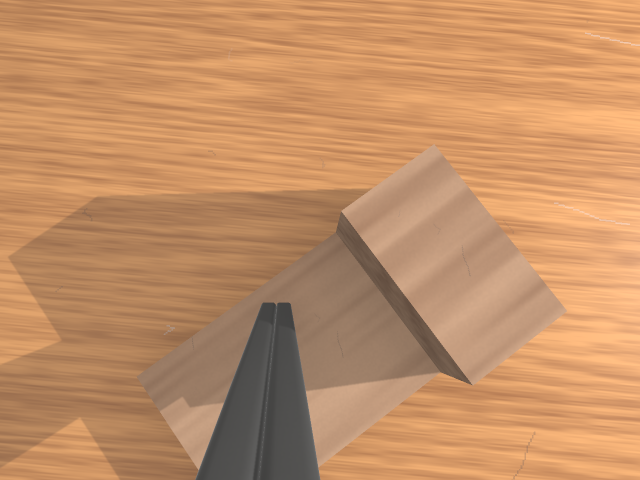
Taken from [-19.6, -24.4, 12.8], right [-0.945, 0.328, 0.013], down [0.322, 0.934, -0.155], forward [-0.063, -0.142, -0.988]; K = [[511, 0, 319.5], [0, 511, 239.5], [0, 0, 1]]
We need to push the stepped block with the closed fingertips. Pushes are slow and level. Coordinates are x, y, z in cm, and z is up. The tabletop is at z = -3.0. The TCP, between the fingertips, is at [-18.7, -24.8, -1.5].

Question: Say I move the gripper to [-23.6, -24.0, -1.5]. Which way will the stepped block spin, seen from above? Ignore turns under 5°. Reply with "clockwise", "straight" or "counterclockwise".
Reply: clockwise
